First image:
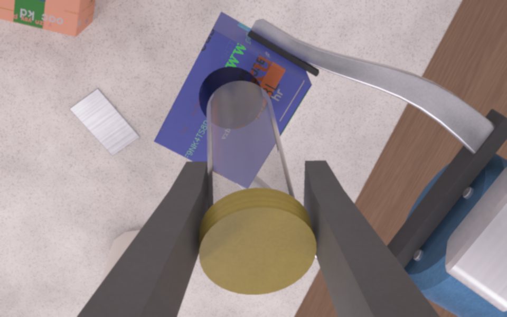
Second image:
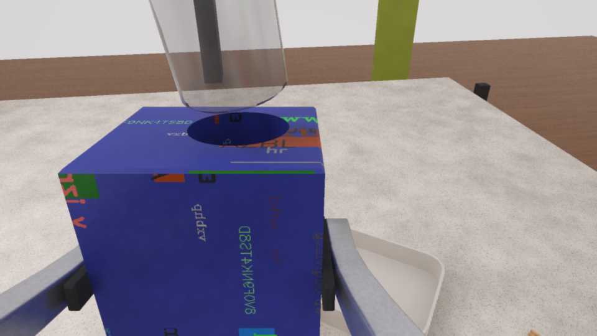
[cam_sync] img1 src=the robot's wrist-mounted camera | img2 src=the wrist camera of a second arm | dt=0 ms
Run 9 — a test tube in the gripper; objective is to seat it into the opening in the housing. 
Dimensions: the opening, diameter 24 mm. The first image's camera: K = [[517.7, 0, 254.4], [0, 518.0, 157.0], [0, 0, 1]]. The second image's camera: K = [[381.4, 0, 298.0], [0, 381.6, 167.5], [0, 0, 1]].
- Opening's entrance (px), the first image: (231, 98)
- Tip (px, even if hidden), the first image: (239, 109)
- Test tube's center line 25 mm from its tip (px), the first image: (244, 146)
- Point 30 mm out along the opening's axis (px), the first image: (227, 124)
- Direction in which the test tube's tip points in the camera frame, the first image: [-0.09, -0.54, 0.83]
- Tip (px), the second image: (235, 90)
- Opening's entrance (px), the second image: (238, 126)
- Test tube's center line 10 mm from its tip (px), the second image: (224, 45)
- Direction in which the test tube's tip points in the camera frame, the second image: [0.12, 0.81, 0.57]
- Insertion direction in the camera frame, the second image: [0.00, 0.90, 0.43]
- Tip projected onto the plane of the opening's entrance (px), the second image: (238, 132)
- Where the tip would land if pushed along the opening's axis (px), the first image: (240, 102)
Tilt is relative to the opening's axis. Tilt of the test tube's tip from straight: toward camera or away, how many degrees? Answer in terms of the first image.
Toward, 10°
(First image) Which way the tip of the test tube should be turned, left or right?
It should be turned to the right.
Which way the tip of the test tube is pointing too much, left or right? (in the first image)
It points too much to the left.
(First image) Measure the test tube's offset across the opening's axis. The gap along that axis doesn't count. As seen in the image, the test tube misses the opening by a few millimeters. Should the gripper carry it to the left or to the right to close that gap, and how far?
To the left, 4 mm
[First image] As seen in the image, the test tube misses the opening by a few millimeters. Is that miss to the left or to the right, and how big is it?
To the right, 4 mm
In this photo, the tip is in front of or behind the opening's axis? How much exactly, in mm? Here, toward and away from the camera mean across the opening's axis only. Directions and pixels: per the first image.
1 mm behind
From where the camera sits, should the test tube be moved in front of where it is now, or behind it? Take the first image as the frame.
in front
